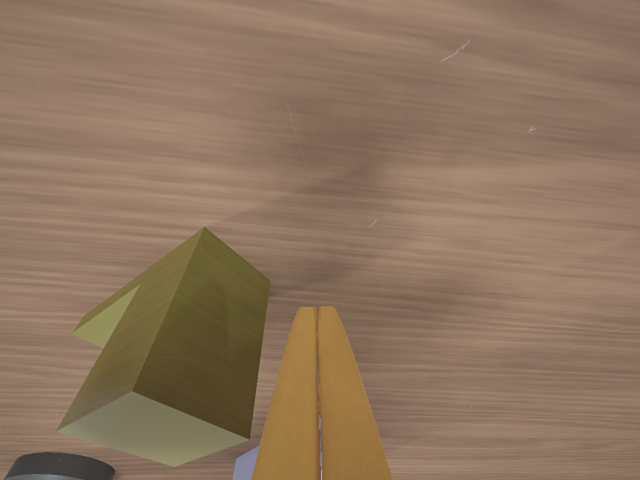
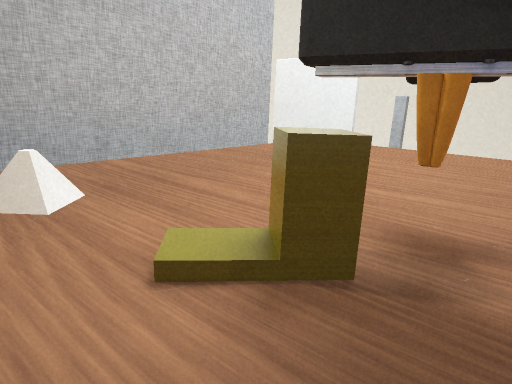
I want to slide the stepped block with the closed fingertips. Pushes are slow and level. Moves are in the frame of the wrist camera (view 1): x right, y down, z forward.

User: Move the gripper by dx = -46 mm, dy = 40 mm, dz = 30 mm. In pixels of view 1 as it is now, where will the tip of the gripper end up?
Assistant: (198, 399)

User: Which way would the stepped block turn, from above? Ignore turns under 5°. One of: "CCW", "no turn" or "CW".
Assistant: CW
